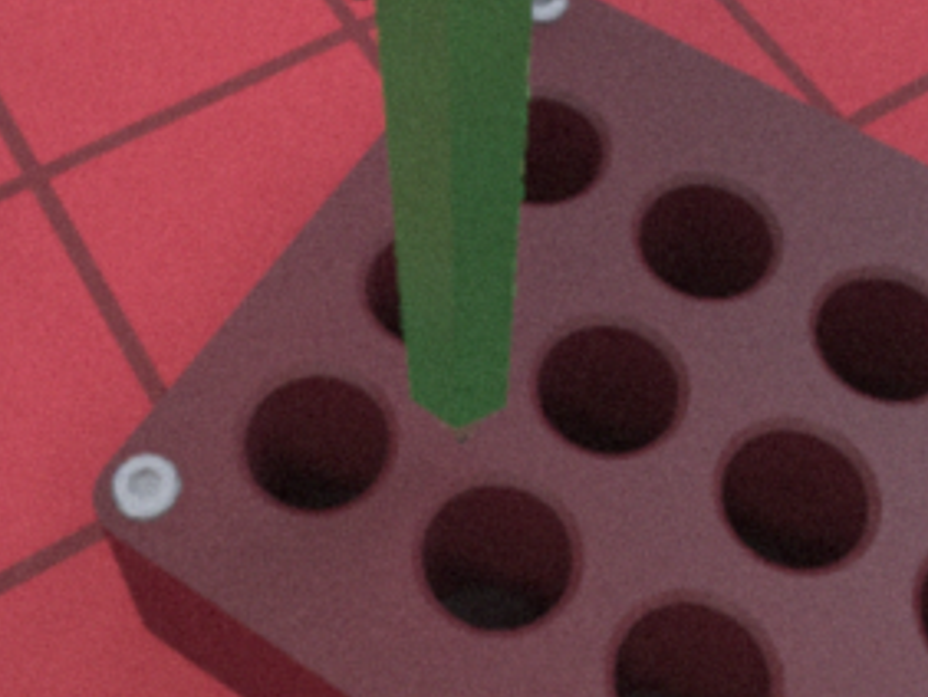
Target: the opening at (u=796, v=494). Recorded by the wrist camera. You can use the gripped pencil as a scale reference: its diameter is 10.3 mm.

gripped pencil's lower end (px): [461, 439]
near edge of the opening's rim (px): [780, 562]
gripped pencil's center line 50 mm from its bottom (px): [459, 234]
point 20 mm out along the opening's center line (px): [840, 413]
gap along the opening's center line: 2.8 mm
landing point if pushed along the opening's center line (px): [460, 450]
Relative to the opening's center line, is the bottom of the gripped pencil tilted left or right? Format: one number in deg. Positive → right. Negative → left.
0
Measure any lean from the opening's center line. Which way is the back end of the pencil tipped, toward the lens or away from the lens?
Toward the lens
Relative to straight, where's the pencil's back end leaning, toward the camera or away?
It's leaning toward the camera.
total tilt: 6 degrees
